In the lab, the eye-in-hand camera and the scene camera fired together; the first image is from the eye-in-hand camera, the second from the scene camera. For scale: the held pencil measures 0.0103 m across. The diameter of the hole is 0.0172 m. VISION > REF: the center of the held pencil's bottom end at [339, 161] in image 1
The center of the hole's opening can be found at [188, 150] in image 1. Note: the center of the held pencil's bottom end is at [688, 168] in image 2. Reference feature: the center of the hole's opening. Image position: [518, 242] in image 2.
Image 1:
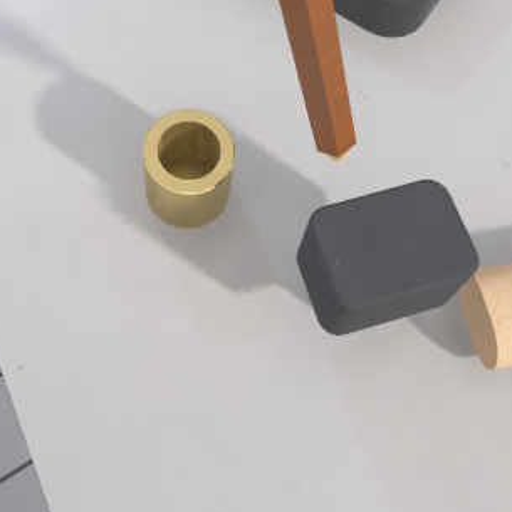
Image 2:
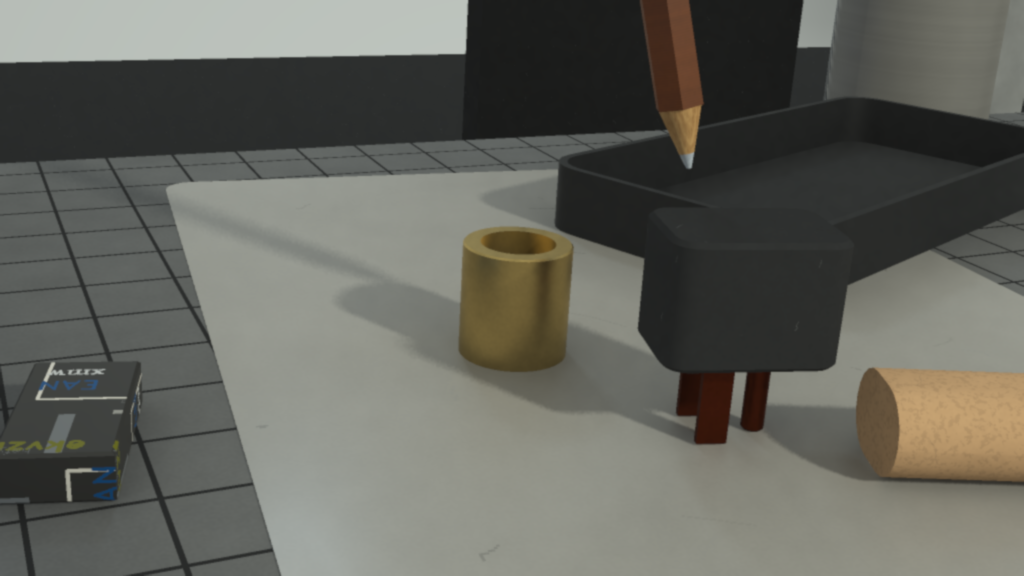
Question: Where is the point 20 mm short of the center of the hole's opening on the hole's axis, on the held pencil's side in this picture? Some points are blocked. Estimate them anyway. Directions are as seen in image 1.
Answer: [190, 116]

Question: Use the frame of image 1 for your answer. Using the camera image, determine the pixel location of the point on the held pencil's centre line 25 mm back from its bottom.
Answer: [329, 112]

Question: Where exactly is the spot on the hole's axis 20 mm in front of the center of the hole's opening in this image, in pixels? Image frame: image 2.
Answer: [523, 155]

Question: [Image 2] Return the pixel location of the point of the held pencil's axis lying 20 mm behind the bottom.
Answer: [674, 71]

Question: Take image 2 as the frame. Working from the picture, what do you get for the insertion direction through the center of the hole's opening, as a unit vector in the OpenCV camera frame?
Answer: [-0.05, 0.94, 0.33]

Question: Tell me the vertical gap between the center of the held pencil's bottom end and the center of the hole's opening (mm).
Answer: 24

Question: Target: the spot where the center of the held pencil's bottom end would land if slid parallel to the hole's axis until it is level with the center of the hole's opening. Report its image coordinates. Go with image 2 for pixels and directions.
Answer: [677, 275]

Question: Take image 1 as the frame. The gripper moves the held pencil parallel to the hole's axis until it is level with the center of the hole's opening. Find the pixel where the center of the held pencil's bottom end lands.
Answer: [324, 198]

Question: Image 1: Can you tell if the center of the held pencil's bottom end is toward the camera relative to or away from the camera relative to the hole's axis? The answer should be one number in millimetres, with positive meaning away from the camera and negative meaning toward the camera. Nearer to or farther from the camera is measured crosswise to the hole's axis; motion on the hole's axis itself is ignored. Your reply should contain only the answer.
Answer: -5

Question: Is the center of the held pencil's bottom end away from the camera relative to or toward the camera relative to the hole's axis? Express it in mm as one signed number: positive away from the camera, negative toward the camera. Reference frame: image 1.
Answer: -5

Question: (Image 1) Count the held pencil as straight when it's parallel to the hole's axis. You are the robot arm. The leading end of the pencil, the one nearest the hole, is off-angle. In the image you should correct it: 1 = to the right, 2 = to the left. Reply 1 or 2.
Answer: 2

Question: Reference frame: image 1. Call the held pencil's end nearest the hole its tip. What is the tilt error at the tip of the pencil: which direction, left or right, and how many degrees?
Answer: Right, 14°

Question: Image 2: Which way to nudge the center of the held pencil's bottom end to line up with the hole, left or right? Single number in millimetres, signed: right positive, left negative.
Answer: -35

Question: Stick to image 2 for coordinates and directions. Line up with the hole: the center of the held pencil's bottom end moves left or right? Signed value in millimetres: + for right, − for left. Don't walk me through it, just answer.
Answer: -35
